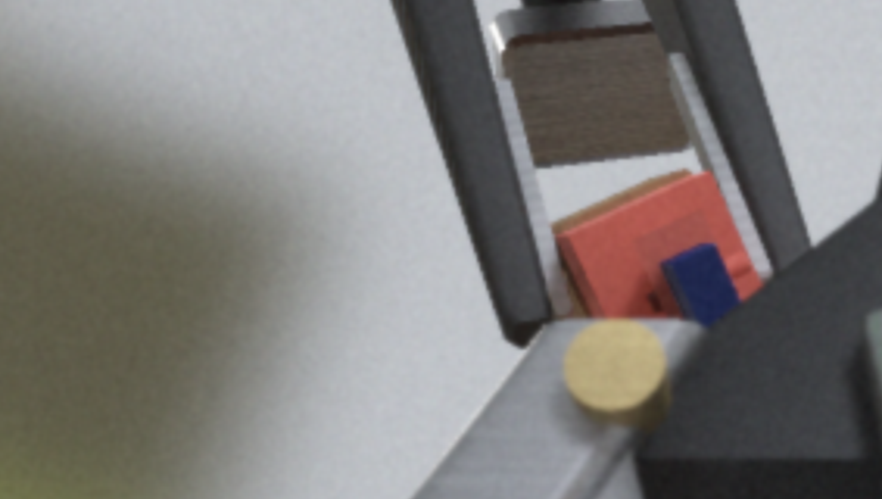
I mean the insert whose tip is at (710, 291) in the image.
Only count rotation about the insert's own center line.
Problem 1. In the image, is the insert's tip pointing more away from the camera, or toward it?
Toward

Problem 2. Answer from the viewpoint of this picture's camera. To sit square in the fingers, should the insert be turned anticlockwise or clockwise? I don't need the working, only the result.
Clockwise
